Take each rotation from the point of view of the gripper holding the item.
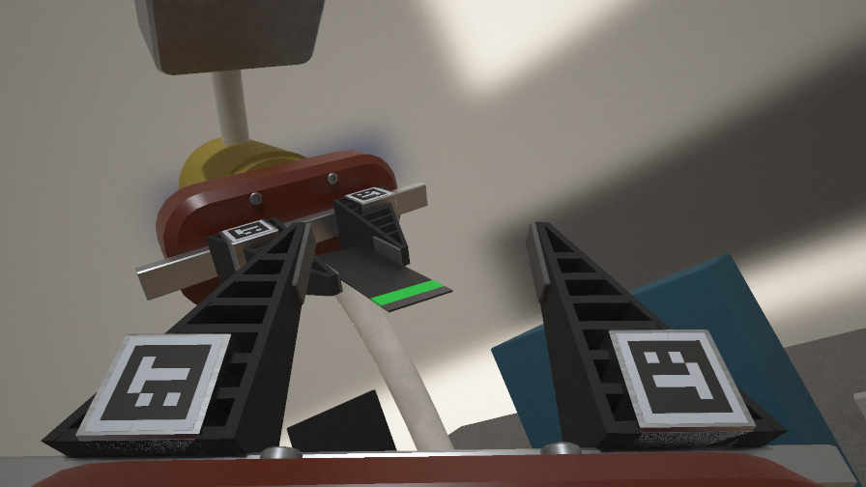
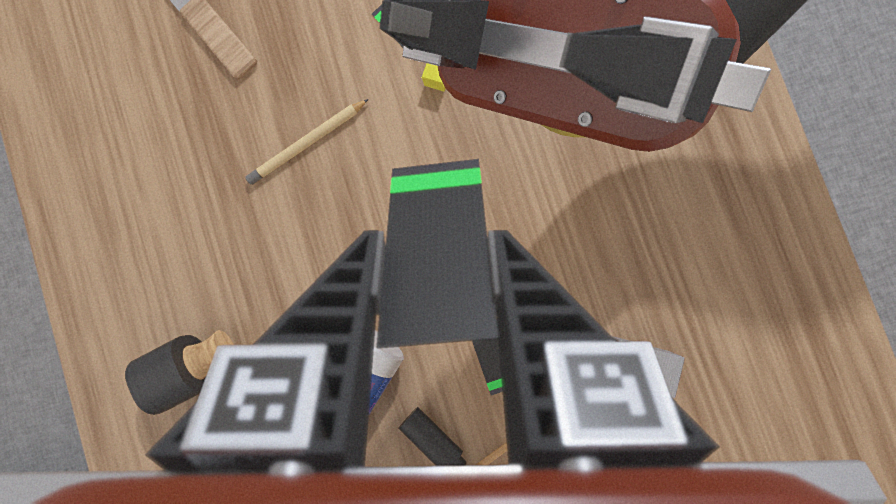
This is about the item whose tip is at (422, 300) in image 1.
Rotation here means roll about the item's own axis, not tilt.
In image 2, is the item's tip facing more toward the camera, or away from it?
Away
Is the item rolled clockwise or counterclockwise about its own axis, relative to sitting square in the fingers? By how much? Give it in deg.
Counterclockwise, 8 deg
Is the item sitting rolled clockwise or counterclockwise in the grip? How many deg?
Counterclockwise, 8 deg
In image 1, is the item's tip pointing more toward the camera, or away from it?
Toward
